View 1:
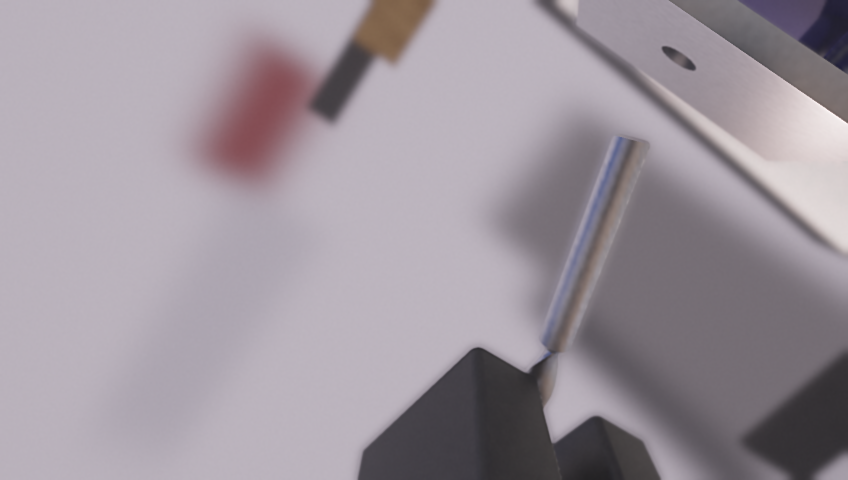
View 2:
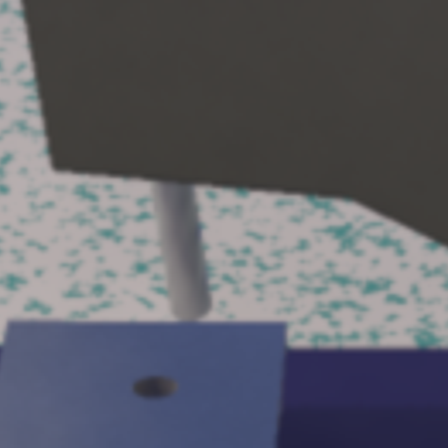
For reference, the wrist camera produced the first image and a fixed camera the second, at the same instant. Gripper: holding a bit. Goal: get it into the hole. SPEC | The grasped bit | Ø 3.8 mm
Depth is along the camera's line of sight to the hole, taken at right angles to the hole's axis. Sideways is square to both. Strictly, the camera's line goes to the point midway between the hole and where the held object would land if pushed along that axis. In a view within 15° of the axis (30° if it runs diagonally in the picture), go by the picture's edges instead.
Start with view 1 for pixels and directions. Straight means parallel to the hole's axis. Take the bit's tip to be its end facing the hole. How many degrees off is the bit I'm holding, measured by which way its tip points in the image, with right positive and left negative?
-20°

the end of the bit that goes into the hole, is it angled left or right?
left

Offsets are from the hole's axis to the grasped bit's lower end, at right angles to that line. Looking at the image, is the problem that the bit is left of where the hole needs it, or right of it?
It's right of it.

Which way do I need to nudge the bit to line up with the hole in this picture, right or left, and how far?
Left, 1.5 mm

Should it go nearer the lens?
No
